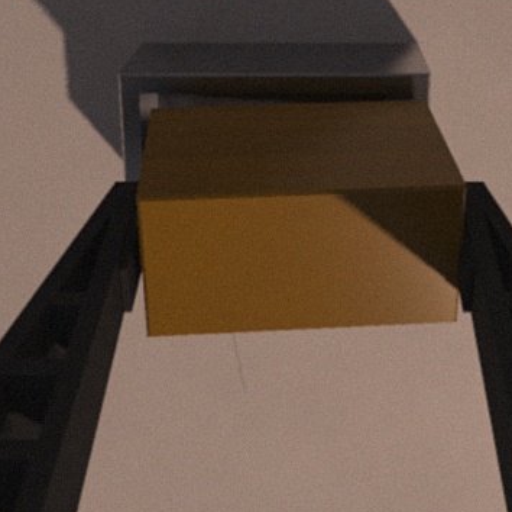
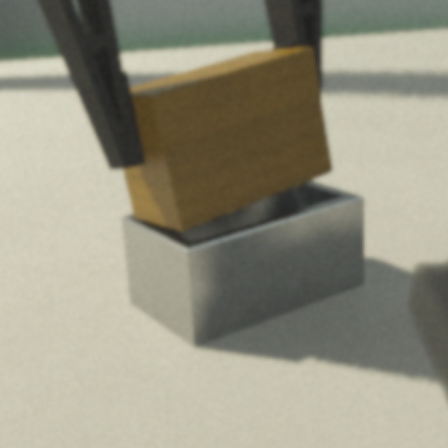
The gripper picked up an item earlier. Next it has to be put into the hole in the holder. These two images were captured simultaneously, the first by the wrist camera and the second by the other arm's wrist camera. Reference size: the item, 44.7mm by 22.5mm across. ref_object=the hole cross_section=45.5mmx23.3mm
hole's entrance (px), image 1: (275, 159)
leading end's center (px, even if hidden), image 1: (290, 164)
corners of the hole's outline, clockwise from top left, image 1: (139, 93), (410, 93), (406, 222), (145, 222)
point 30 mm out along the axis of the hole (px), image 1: (266, 229)
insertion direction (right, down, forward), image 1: [0.00, -0.28, 0.96]
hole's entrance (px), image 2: (242, 206)
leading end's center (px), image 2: (234, 195)
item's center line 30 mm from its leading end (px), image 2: (209, 74)
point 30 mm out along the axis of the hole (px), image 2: (237, 85)
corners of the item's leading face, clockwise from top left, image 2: (137, 218), (276, 165), (330, 172), (183, 231)
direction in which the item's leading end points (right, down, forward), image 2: [0.22, 0.94, 0.27]
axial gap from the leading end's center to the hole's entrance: 3.4 mm
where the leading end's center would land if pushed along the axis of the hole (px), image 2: (234, 208)
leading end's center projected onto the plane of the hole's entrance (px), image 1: (290, 158)
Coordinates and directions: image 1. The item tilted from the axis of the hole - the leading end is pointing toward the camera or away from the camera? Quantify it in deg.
toward, 6°
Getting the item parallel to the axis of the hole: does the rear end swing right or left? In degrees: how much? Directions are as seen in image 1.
left, 6°
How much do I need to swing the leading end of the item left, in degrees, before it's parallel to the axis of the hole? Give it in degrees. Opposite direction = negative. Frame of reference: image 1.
-6
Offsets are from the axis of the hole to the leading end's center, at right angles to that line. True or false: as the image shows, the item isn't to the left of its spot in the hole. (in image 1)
True
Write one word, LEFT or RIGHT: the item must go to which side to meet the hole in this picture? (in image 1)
LEFT
